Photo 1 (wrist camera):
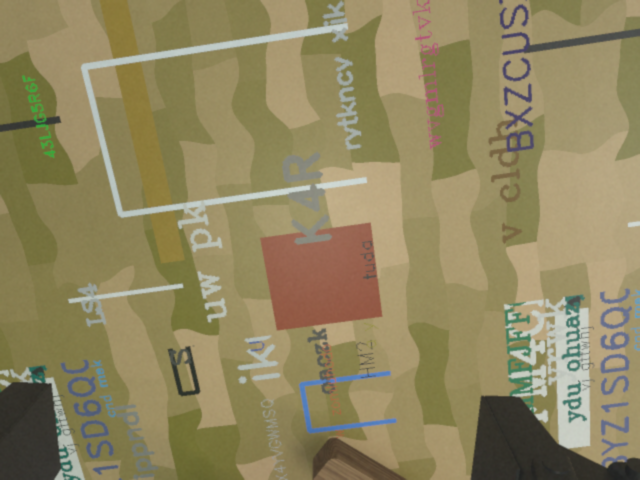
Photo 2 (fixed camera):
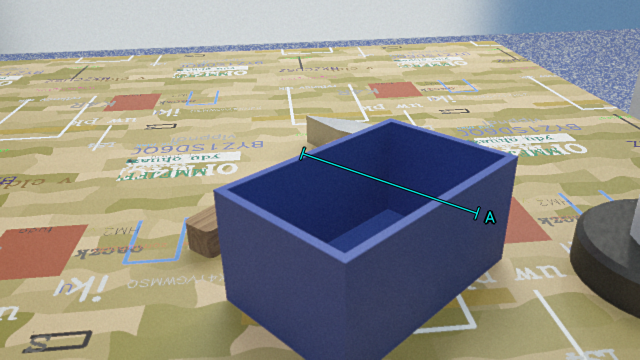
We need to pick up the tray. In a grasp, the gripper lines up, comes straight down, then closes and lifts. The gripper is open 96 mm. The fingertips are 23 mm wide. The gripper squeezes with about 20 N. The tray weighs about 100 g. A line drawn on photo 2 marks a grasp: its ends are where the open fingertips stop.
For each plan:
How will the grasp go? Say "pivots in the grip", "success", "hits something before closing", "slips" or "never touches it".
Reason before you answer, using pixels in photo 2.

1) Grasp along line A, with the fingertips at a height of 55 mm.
Open fingertips: (302, 153) and (477, 213)
Way in: clear.
The fingers overlap it by 4 mm from their tips.
Width at the pads: 78 mm
Once gripped, the pads press on it head-on.
Weight: about 100 g
Center of mass: (371, 238), 9 mm horizontally from the middle of where it's gripped
The pads can hold that.
Answer: success
